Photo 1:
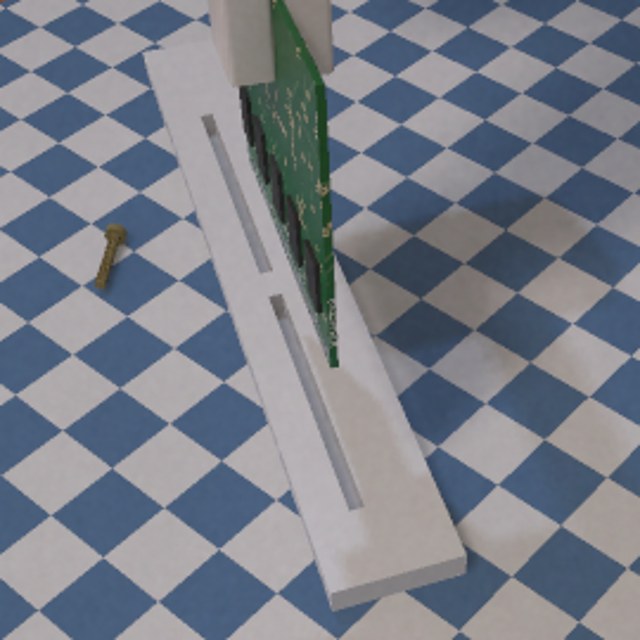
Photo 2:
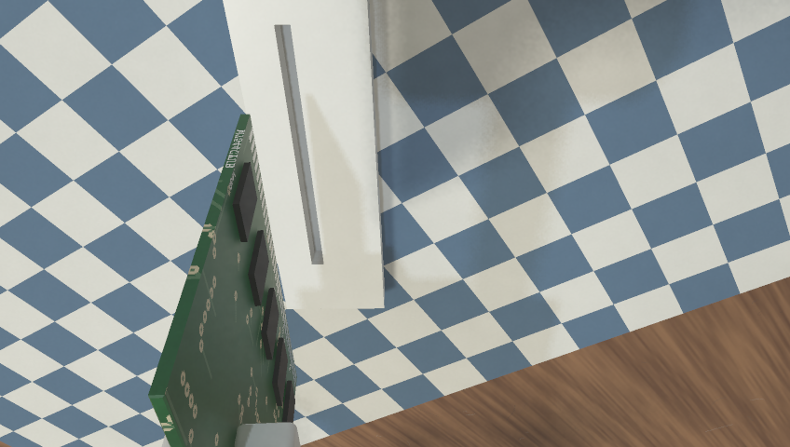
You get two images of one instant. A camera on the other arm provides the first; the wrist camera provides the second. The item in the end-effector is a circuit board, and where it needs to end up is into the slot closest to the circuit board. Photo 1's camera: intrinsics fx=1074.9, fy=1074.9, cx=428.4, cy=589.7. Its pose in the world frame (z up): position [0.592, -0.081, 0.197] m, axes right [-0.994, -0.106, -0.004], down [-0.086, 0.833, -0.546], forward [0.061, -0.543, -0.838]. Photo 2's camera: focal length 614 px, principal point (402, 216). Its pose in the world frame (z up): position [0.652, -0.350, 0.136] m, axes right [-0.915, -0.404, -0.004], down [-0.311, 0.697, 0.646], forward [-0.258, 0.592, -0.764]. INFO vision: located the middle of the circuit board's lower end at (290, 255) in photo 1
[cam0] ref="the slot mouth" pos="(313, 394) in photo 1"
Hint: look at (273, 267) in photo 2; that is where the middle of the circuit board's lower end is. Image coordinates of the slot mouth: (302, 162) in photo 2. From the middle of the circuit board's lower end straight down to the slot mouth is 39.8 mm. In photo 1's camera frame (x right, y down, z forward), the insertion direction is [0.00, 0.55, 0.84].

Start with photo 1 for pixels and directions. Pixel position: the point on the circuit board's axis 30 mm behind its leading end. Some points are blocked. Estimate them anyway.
(278, 120)

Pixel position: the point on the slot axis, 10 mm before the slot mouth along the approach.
(309, 363)

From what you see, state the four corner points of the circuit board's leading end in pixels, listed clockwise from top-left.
(250, 164), (257, 163), (336, 362), (328, 364)

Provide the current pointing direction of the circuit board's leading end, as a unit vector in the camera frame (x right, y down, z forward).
[-0.03, 0.58, 0.81]

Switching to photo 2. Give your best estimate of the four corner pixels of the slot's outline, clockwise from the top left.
(273, 24), (290, 24), (323, 264), (311, 264)

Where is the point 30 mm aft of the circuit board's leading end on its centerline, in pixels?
(252, 391)

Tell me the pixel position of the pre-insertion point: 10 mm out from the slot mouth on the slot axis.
(297, 186)

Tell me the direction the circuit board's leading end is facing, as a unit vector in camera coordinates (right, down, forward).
[-0.05, -0.62, 0.78]

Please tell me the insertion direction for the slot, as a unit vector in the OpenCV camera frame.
[0.00, -0.65, 0.76]

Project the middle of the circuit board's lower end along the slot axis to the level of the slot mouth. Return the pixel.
(299, 156)

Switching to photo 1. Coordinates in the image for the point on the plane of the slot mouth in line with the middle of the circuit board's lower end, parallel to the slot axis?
(308, 389)

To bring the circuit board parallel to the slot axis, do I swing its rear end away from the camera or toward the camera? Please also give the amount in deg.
Toward, 2°

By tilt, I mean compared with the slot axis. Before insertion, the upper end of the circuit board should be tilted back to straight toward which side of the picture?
Left

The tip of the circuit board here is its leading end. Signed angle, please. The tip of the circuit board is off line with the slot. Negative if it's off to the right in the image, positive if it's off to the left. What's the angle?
3°

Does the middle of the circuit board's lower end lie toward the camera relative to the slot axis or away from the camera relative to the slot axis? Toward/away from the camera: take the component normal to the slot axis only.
Away

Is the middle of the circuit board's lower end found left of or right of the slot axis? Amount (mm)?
Left, 0.9 mm

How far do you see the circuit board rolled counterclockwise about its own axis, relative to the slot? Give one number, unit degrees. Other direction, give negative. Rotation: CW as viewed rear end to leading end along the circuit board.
-1
